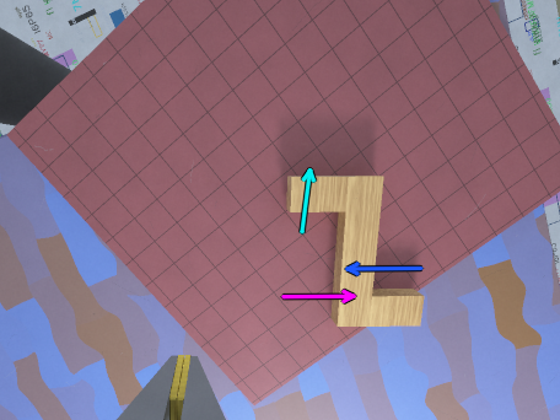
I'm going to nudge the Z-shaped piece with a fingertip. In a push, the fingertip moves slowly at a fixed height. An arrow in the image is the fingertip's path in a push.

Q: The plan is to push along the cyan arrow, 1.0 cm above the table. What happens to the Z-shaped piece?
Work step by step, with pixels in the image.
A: The push goes from (302, 231) to (310, 170).
In the image, it goes mostly up.
The center of mass is at (355, 252).
The push's line passes left of the center of mass.
Pushing up, left of the center of mass, turns it clockwise.
Answer: It slides, and turns clockwise by about 15° (seen from above).
